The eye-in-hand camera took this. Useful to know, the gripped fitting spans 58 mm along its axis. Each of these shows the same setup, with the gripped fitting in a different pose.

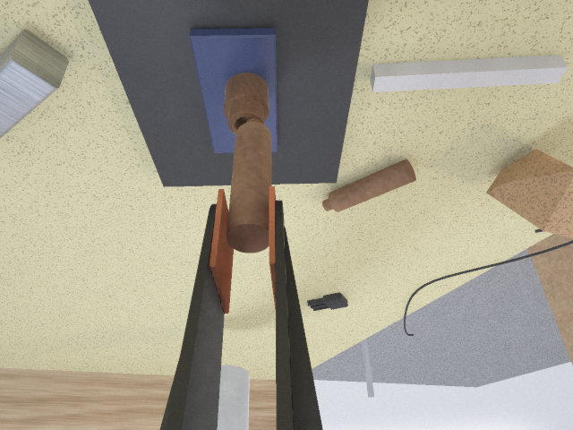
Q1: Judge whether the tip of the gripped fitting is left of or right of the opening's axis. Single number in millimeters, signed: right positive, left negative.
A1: 3
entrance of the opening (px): (246, 125)

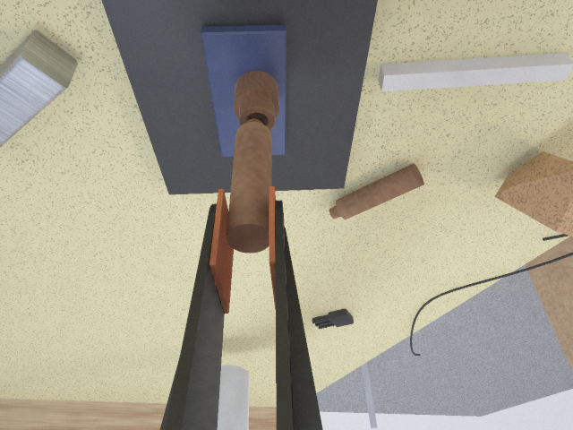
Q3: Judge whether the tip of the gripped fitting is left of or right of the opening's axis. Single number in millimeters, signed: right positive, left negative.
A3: -1
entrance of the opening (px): (257, 121)

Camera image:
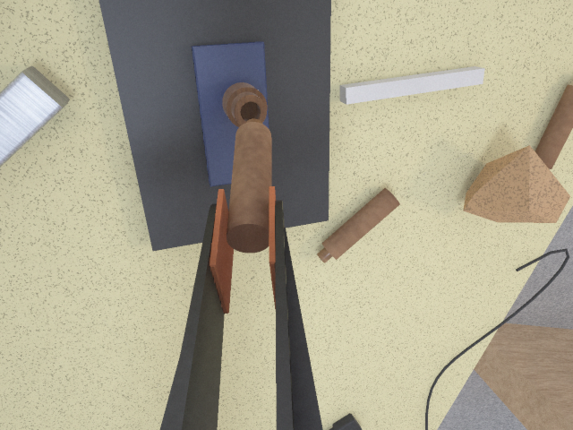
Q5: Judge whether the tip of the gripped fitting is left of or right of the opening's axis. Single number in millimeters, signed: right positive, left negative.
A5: -2
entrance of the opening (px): (250, 112)

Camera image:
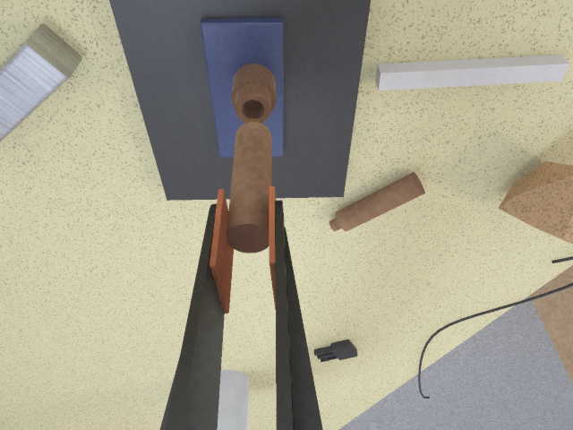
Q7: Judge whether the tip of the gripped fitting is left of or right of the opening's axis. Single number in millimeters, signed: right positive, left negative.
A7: 1
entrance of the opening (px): (253, 110)

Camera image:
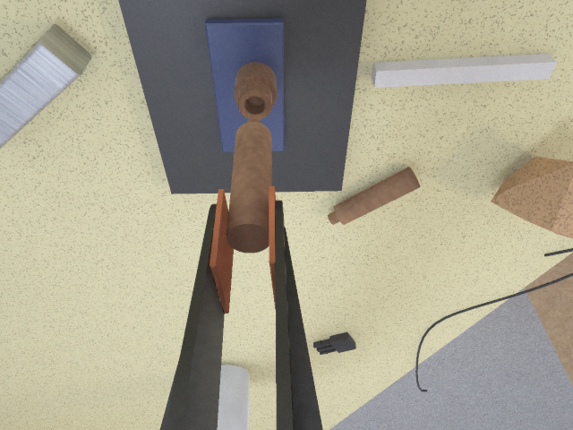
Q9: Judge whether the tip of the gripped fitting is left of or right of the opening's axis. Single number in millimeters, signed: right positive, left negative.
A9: 0
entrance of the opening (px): (254, 106)
